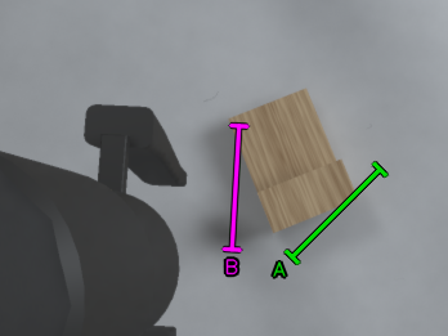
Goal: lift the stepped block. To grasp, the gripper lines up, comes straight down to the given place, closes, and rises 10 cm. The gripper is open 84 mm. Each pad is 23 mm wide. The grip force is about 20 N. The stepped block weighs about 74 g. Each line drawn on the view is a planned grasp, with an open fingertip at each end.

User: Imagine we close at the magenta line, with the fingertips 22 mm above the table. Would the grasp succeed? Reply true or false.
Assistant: false
